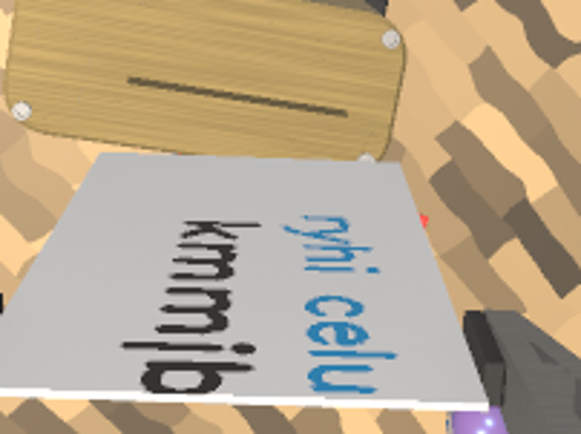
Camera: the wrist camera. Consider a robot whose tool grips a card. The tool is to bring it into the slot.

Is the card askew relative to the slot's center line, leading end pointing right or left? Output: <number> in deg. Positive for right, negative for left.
+6
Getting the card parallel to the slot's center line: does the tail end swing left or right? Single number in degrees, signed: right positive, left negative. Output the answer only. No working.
+6
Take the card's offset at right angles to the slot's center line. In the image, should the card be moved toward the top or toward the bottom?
Bottom
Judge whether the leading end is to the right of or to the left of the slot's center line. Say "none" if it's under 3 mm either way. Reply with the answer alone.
none
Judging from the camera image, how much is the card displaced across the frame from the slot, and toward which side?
2.0 mm toward the left
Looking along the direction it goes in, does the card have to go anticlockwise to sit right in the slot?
No
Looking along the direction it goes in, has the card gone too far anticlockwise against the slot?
Yes
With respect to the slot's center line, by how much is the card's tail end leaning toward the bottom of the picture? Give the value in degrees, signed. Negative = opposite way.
0
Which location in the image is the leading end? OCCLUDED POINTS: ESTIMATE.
(250, 159)
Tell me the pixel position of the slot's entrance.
(239, 97)
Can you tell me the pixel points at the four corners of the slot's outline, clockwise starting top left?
(130, 76), (346, 110), (345, 117), (129, 84)
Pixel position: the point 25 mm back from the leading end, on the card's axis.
(245, 204)
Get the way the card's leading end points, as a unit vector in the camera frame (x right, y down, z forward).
[-0.02, -0.19, 0.98]
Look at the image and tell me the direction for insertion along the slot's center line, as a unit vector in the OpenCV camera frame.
[-0.11, -0.18, 0.98]
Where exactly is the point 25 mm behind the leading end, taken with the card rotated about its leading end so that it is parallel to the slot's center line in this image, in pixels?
(261, 203)
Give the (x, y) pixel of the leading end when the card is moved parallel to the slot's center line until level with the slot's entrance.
(231, 80)
